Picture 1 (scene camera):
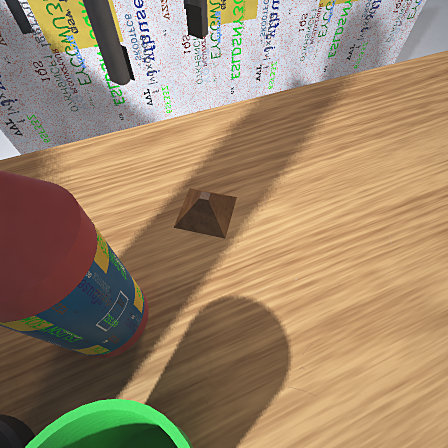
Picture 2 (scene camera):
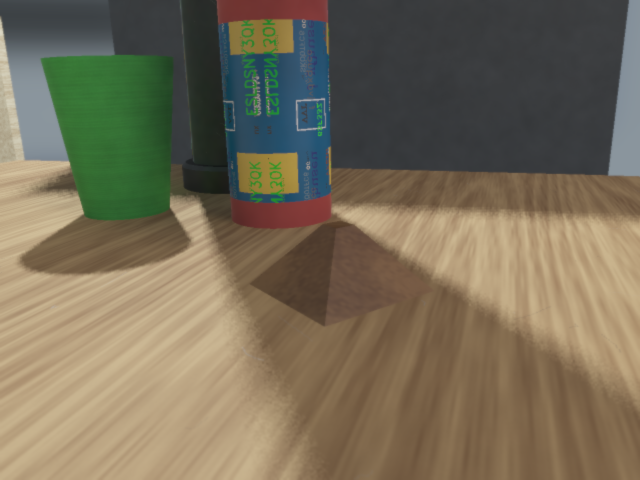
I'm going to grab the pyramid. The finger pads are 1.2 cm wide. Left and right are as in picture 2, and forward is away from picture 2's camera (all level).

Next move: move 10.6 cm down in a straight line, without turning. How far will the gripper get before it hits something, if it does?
All the way
